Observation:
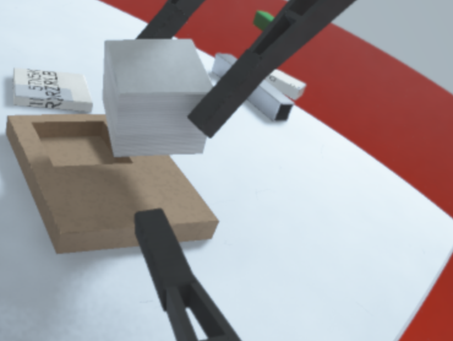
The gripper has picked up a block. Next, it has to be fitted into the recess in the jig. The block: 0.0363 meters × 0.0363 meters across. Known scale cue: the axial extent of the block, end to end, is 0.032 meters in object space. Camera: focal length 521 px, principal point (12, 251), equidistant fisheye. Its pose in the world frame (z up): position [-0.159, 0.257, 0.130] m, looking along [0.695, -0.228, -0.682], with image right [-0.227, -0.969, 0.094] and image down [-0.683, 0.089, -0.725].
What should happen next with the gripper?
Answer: Swing the block's top 6° right and 14° away from the camera, pivoting on its lower end. Twist it 13° counterclockwise, as seen from its top. Move the block 28.0 mm left and 10.2 mm away from the camera. Then slide it straight in.

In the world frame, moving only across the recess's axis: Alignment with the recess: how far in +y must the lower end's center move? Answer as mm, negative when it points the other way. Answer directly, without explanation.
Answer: 19.6

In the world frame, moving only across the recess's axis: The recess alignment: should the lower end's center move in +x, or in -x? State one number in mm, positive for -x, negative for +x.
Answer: -22.4

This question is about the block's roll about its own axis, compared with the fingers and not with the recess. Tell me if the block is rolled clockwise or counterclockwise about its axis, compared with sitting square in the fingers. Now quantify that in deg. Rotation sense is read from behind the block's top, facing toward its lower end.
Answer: Clockwise, 20°

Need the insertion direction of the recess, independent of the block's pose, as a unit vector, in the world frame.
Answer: [0.00, 0.00, -1.00]

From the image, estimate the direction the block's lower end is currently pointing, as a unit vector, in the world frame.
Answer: [0.16, -0.22, -0.96]

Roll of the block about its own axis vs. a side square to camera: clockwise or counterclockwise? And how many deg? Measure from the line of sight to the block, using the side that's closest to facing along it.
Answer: Counterclockwise, 16°

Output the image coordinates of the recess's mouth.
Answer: (80, 141)

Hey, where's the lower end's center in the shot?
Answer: (150, 125)

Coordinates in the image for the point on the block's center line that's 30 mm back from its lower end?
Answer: (158, 67)

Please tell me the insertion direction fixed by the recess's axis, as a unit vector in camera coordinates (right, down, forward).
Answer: [-0.09, 0.73, 0.68]

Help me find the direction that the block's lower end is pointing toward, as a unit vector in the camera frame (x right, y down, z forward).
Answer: [0.08, 0.57, 0.82]

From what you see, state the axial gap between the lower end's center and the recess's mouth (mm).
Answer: 21.5 mm

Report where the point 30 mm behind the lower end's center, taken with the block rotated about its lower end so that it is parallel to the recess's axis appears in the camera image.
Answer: (167, 60)

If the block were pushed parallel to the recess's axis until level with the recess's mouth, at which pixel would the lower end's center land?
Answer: (138, 168)
